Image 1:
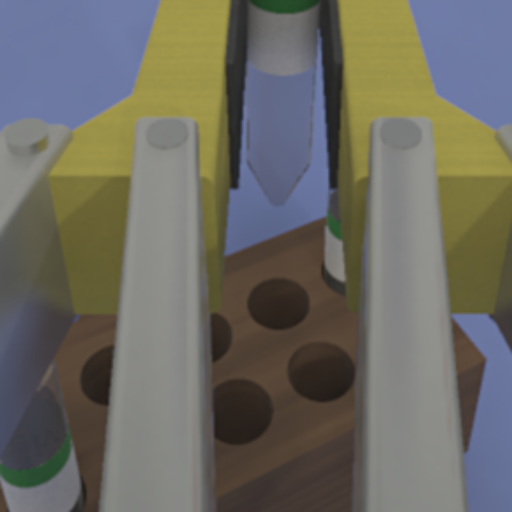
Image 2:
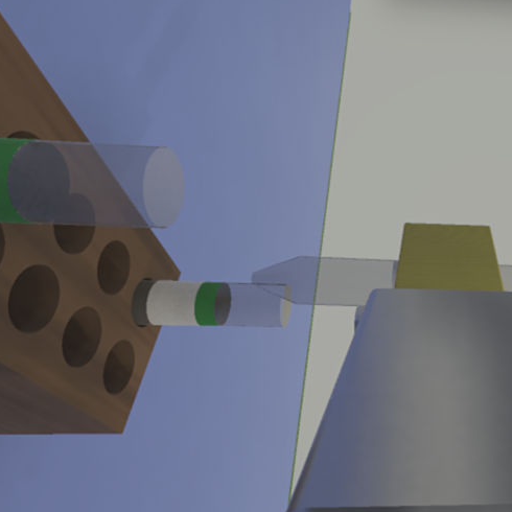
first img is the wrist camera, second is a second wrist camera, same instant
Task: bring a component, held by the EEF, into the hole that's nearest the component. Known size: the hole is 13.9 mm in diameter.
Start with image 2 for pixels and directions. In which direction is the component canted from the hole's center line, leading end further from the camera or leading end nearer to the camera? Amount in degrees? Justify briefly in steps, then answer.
If it were straight, the component would be seen about 72° from end-on
It's seen about 74° from end-on
Its back end leans 74 - 72 = 2° further from the camera, so its leading end points nearer to the camera
Answer: nearer, 2°
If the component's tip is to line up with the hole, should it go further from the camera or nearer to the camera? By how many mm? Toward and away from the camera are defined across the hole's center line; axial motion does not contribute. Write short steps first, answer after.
Image 2: leading end at (253, 278), hole at (114, 267)
Image 1: leading end at (277, 200), hole at (278, 303)
Let g be the gap along the axis, d the offset away from image 2's camera, and s the offset downward in image 2
s ≈ 1.7 mm
In image 2 it looks 28.9 mm out along the axis: 0.87 g + 0.49 d = 28.9
In image 1 it looks -0.4 mm across the axis (right is positive): 0.53 d + 0.85 s = -0.4
Solving: g = 35.2 mm, d = -3.5 mm
Answer: further, 3.5 mm
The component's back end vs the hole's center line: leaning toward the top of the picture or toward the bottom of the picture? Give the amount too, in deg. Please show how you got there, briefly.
Leading end at (253, 278)
30 mm back along its center line: (373, 282)
If it were straight, that would be at (373, 281)
The difference has a component of 1.2 px toward the bottom of the picture
At about 3.87 px/mm, that's 1.2 / 3.87 = 0.3 mm
Its back end leans asin(0.3 / 30) = 1° that way, so its leading end points toward the top of the picture
Answer: down, 1°
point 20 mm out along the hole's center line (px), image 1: (278, 239)
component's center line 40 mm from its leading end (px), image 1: (282, 30)
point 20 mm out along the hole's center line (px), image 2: (197, 269)
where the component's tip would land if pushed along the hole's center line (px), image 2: (105, 274)
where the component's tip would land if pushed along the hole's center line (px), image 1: (276, 317)
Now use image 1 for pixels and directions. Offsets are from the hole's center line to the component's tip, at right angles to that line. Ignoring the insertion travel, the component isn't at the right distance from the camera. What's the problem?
It's too close to the camera.
